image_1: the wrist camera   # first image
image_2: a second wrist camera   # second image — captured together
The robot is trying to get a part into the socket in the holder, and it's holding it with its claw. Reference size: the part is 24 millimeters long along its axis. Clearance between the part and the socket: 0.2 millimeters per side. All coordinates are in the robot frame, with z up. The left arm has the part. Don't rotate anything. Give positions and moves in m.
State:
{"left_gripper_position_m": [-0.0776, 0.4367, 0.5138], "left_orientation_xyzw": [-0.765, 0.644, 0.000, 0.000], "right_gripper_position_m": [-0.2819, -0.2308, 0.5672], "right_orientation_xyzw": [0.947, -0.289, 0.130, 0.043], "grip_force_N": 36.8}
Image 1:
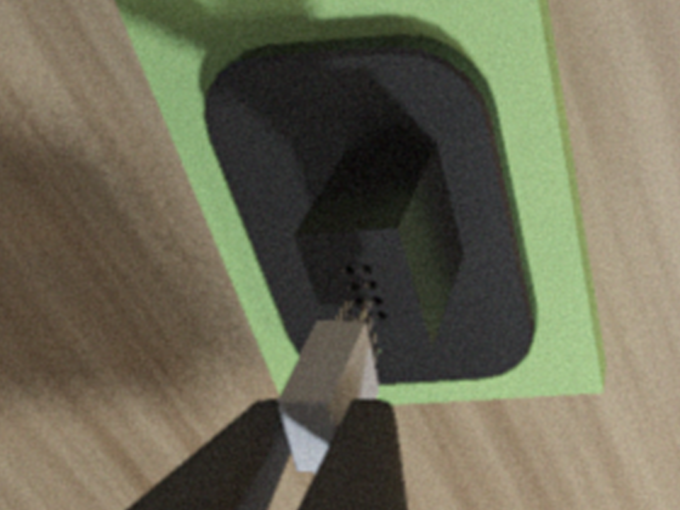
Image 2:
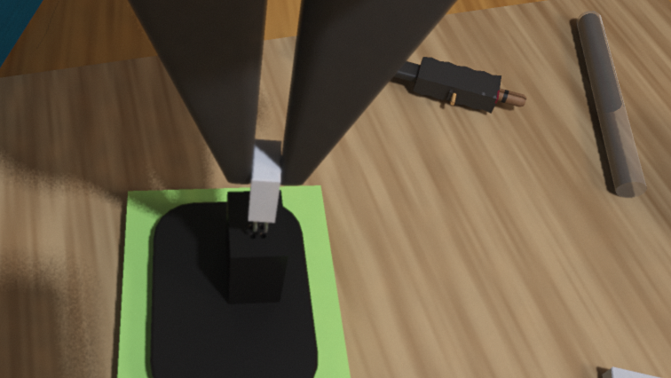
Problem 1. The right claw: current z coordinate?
0.5672
